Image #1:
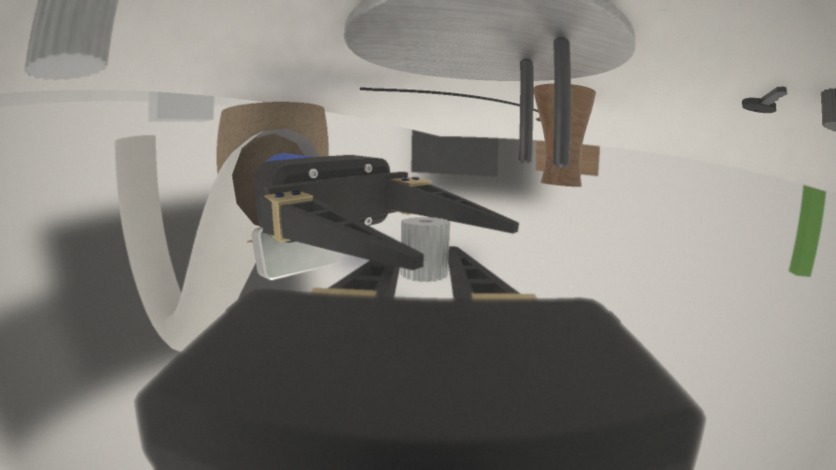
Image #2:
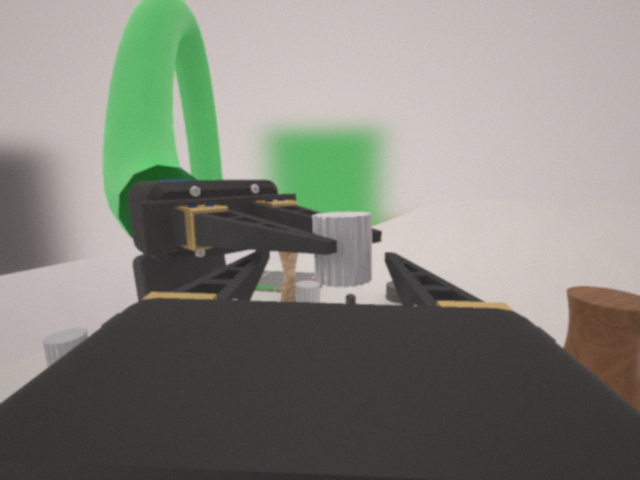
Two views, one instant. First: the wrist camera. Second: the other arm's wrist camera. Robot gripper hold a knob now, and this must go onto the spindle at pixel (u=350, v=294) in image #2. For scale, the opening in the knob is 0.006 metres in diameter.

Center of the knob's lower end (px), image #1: (425, 221)
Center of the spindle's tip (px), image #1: (560, 167)
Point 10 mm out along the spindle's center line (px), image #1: (558, 197)
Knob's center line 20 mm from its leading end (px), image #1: (424, 266)
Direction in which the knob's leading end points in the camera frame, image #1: [0.02, -0.98, -0.21]
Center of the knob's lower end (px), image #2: (343, 278)
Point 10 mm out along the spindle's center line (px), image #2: (350, 277)
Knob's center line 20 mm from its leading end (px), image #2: (342, 224)
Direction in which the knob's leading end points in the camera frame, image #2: [0.03, 0.99, 0.17]
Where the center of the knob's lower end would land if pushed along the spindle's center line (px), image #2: (343, 345)
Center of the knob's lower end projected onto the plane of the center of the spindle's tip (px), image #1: (427, 158)
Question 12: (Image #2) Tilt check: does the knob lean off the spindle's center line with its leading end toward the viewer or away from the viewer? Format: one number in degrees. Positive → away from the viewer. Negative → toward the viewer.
-1
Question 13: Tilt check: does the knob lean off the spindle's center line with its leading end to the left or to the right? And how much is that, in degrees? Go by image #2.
Right, 1 deg
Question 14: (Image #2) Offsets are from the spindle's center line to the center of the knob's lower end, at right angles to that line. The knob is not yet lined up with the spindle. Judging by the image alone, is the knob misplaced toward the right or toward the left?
Toward the left
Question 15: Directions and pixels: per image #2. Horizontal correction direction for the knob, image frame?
right
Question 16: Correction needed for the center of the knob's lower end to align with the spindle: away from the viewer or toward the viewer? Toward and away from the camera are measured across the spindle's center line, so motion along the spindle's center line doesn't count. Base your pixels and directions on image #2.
Away
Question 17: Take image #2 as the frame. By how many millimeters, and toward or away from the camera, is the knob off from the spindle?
55 mm toward the camera.
